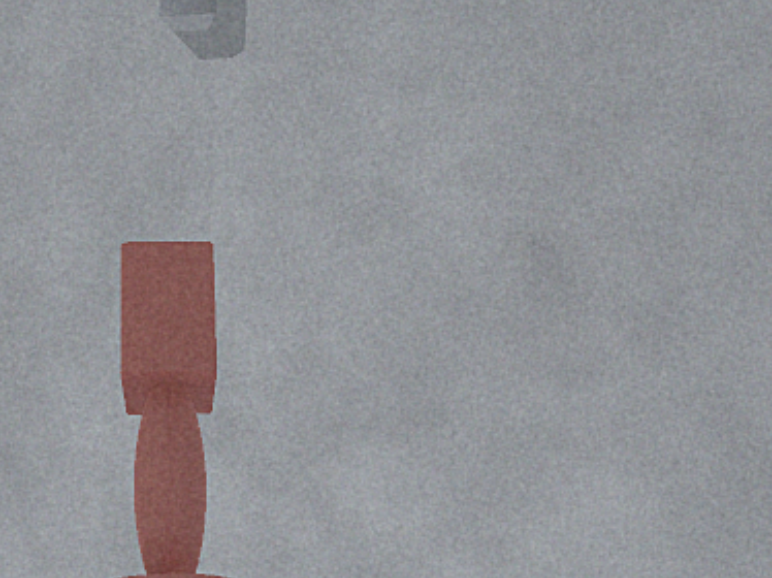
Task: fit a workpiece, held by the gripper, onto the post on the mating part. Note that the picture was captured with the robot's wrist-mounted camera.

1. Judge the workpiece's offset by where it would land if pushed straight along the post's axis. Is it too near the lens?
No
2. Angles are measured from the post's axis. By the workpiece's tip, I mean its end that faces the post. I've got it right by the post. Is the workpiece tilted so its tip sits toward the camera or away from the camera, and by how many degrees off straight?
Tip away from the camera, 21°
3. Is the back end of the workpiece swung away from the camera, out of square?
No
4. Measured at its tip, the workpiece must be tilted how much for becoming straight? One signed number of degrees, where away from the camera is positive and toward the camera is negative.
-21°
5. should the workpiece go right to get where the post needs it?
yes
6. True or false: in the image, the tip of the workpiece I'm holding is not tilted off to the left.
False
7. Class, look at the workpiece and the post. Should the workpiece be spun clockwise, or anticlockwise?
anticlockwise
